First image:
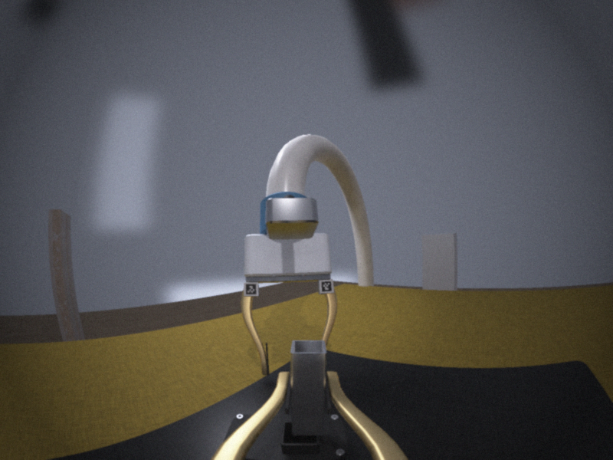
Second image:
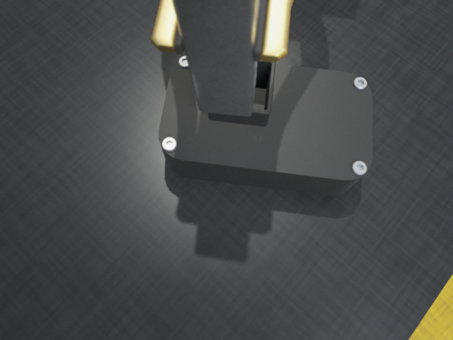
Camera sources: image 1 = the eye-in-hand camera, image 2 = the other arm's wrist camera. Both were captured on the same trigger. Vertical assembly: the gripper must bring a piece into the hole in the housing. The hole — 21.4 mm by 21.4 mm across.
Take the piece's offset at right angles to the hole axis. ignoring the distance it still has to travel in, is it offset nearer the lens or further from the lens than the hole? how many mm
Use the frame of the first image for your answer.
further from the lens, 4.7 mm

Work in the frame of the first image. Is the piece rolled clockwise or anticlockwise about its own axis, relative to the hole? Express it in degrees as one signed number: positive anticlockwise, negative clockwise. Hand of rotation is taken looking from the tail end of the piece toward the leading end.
0

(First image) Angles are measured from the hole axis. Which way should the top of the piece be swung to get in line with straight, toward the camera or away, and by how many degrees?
Toward the camera, 3°

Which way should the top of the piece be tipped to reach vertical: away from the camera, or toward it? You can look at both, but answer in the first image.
toward

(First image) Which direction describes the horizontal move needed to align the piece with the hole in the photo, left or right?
Left

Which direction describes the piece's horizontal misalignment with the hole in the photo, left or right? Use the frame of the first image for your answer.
Right

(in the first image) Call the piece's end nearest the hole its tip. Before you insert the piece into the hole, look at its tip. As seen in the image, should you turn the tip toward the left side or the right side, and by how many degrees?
The right side, 4 degrees

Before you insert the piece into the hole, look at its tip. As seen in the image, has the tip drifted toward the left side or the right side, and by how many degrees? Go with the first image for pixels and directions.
The left side, 4 degrees
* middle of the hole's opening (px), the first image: (300, 432)
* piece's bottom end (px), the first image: (307, 426)
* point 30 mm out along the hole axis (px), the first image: (296, 401)
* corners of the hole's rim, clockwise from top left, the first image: (285, 422), (315, 421), (316, 442), (282, 443)
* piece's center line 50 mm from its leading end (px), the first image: (308, 367)
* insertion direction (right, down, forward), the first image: [0.05, 1.00, -0.03]
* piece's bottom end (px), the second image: (228, 90)
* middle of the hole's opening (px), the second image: (242, 82)
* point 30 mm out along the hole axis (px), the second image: (247, 30)
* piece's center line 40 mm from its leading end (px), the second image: (222, 21)
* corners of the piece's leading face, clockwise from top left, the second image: (205, 65), (257, 69), (251, 116), (198, 111)
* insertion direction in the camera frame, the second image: [-0.03, 0.34, 0.94]
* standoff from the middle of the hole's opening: 1.2 mm
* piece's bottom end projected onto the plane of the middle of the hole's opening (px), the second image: (228, 92)
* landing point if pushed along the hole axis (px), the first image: (307, 427)

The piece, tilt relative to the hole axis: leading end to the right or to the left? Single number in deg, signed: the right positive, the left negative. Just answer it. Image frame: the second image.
4

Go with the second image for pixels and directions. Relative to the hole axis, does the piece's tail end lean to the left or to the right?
left

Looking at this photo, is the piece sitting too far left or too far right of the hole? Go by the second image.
It's sitting too far left.

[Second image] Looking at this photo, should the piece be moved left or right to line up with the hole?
It should be moved right.

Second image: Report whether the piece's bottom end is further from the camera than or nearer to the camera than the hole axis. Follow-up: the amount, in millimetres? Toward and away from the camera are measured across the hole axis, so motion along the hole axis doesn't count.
nearer, 4.8 mm

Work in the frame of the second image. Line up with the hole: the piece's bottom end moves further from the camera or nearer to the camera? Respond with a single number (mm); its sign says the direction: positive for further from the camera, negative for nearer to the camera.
4.8
